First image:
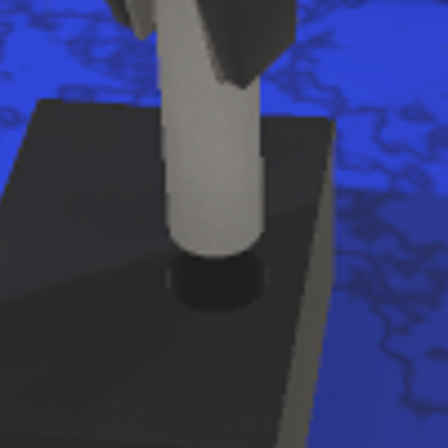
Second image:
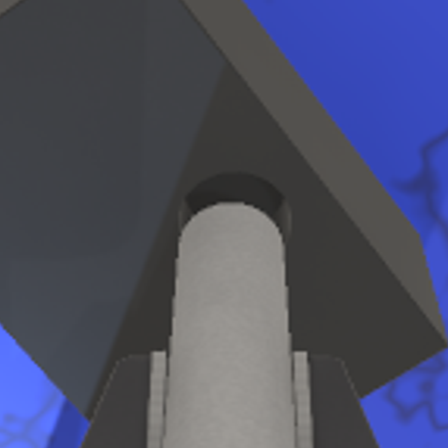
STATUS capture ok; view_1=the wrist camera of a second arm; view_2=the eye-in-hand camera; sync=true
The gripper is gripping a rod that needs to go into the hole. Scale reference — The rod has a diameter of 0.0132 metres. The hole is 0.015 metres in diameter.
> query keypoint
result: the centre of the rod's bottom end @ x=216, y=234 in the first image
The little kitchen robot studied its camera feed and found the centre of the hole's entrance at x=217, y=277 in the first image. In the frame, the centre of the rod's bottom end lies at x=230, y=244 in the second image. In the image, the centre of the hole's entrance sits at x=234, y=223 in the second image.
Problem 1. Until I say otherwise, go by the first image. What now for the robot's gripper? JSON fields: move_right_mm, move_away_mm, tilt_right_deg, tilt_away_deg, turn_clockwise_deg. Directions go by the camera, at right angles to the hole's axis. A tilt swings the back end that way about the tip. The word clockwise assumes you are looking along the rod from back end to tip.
{"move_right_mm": -0.1, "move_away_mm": -0.8, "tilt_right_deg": 0, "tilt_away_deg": 0, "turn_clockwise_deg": 0}
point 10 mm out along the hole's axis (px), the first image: x=215, y=223
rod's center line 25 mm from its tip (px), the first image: x=209, y=88
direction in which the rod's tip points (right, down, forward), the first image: [0.01, 0.71, 0.70]
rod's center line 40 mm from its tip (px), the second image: x=229, y=419
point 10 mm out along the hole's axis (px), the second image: x=235, y=258
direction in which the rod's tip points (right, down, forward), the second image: [0.00, -0.34, 0.94]
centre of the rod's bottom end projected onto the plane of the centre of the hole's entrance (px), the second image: x=231, y=219
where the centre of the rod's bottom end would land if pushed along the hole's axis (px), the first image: x=217, y=273
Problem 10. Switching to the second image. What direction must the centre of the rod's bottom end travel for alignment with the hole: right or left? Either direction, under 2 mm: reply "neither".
neither
